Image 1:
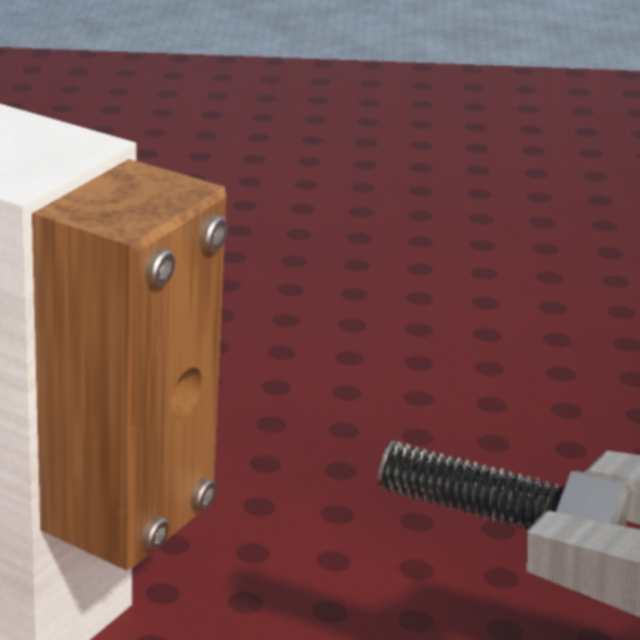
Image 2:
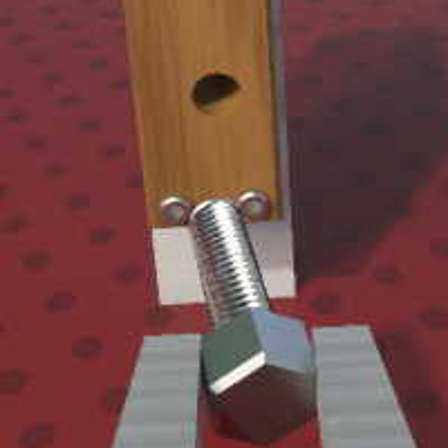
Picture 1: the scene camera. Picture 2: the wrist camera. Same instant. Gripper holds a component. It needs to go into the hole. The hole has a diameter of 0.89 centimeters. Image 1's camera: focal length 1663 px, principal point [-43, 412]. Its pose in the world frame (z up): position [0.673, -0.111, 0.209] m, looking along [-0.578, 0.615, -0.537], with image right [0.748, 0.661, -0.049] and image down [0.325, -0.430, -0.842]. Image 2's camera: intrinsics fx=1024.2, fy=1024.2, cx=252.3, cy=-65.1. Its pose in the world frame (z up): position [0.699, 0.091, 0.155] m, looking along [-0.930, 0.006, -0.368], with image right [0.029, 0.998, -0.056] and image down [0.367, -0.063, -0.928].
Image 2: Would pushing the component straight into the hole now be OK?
No. Tilt the component's tail end 10 degrees left, pivoting on its tip. Move the component 1.0 mm farther from the camera. Then slide it straight in.
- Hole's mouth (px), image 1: [186, 393]
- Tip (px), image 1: [386, 464]
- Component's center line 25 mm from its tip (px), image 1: [553, 510]
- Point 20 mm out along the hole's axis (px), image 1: [291, 433]
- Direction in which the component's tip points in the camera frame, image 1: [-0.85, -0.25, 0.46]
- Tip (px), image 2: [215, 220]
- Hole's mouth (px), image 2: [216, 95]
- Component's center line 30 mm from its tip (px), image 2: [258, 377]
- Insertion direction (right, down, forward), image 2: [-0.03, -0.37, 0.93]
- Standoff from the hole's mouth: 36.6 mm
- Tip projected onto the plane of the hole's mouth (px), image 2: [216, 90]
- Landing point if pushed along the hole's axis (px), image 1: [186, 388]

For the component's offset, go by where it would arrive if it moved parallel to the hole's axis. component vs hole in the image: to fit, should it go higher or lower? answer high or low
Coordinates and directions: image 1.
low

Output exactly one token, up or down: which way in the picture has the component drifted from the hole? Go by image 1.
up
